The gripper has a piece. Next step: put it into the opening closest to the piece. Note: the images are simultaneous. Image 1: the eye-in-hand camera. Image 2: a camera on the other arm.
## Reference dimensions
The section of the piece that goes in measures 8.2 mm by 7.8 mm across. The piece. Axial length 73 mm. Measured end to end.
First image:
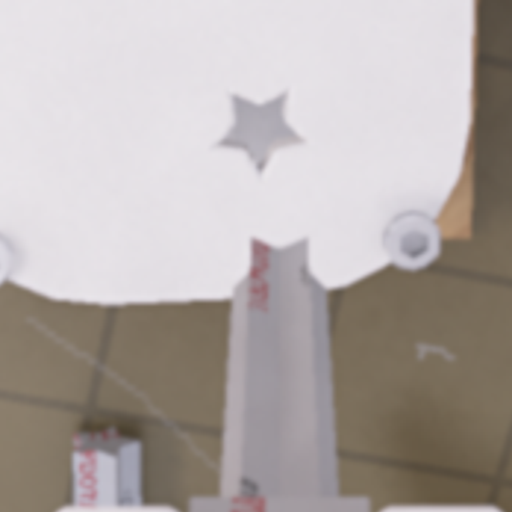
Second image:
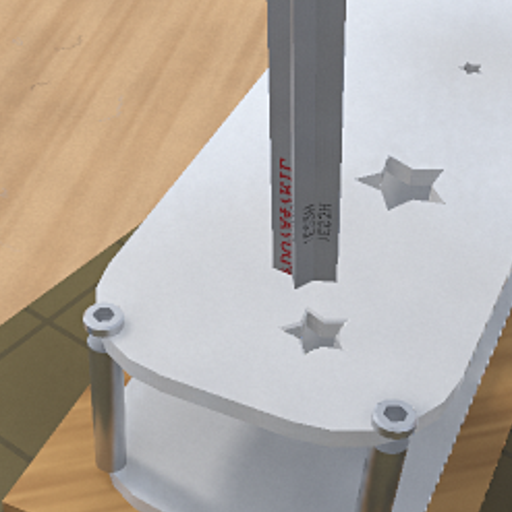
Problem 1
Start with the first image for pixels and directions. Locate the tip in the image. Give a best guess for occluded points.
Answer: (279, 273)
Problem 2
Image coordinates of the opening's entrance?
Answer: (261, 130)
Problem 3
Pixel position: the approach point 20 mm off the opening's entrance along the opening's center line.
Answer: (281, 200)
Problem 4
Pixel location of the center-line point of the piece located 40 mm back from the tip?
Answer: (279, 489)
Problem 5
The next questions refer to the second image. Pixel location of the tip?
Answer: (308, 268)
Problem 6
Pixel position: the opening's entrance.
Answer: (317, 331)
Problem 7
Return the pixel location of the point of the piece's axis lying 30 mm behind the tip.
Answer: (309, 38)
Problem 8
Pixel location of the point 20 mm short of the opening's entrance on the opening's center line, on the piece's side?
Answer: (333, 215)
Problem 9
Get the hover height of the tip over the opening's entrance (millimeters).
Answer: 17 mm
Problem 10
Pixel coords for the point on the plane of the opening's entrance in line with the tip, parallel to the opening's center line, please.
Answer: (295, 367)
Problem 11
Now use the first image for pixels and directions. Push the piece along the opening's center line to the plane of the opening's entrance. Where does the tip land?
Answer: (262, 208)
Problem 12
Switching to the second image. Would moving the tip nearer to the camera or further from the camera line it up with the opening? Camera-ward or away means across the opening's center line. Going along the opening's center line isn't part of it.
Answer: further
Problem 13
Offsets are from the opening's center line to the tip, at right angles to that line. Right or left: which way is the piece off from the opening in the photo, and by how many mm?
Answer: Left, 2 mm
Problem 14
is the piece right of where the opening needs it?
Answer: no
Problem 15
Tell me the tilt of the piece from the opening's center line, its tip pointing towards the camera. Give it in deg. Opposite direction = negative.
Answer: 1
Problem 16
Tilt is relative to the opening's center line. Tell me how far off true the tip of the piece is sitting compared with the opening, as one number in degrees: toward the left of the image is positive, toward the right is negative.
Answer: -5°
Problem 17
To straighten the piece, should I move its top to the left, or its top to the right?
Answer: Top to the right
